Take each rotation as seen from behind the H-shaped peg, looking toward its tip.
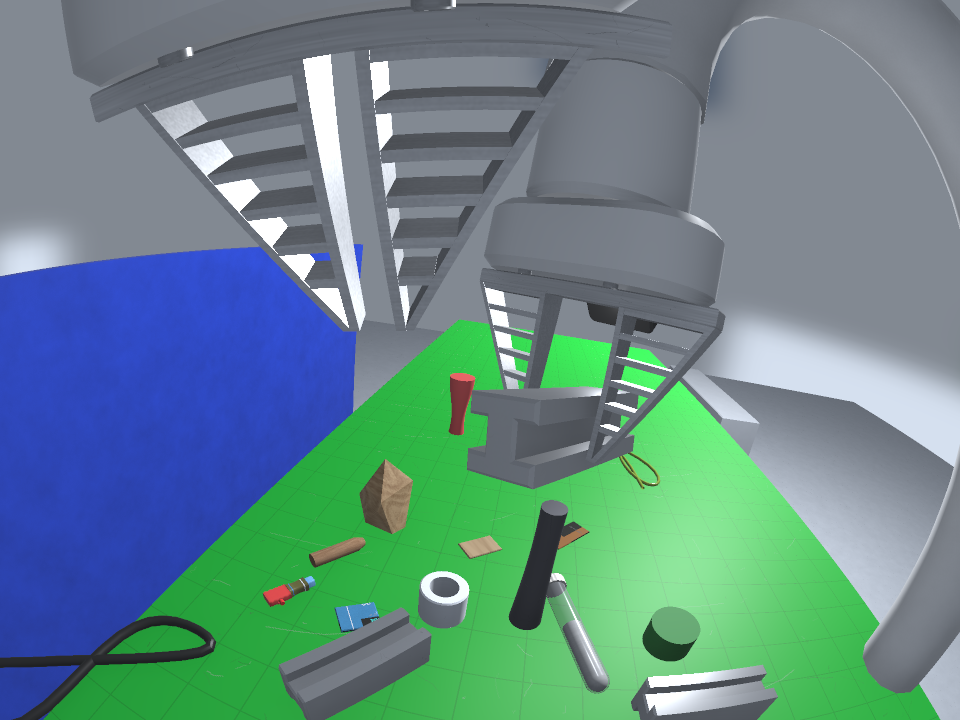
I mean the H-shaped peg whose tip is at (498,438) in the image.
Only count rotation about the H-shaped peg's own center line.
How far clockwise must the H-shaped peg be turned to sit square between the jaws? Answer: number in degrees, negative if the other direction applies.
-10
